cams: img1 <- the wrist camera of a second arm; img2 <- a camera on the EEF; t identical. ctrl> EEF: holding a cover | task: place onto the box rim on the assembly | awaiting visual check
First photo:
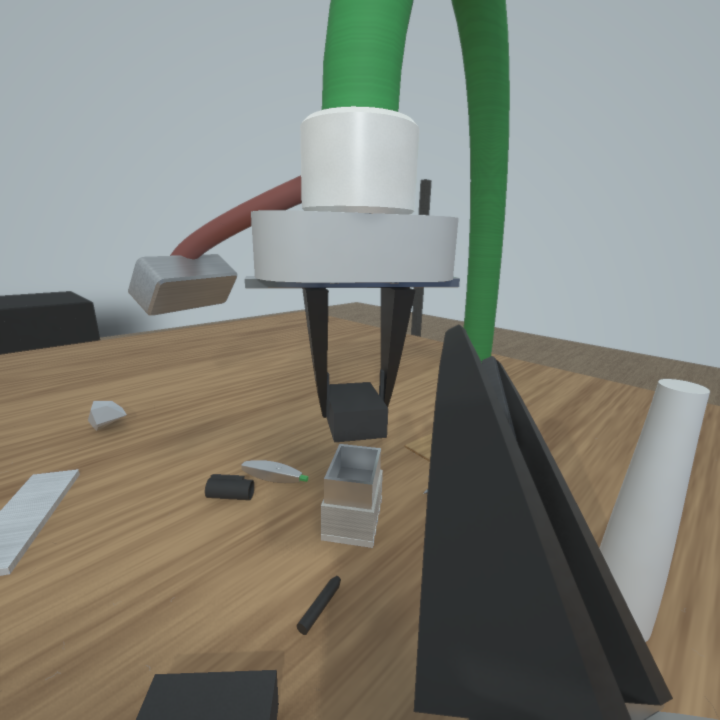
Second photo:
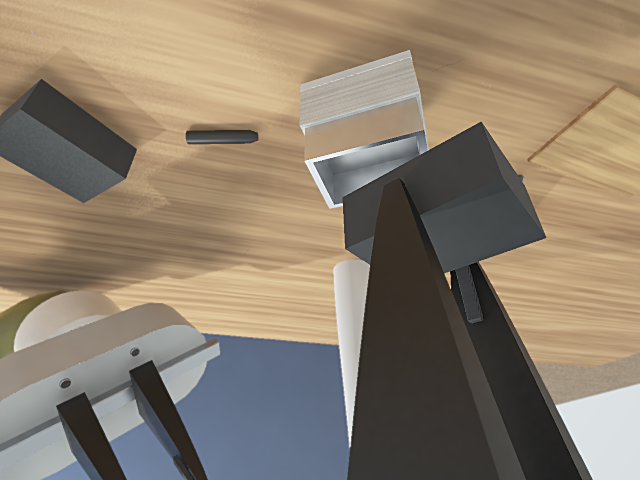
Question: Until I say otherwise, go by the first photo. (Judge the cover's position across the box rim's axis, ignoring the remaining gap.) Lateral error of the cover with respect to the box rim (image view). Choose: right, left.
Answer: Left
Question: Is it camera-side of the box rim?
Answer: No.
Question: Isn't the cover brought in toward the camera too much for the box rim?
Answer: No
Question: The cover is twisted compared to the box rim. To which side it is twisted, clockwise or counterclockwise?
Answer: Counterclockwise
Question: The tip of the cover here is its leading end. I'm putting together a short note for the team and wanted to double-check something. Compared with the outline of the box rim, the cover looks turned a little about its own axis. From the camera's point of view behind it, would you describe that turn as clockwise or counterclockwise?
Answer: Counterclockwise
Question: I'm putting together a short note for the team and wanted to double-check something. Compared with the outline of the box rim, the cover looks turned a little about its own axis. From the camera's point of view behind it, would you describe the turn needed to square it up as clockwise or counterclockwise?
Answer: Clockwise
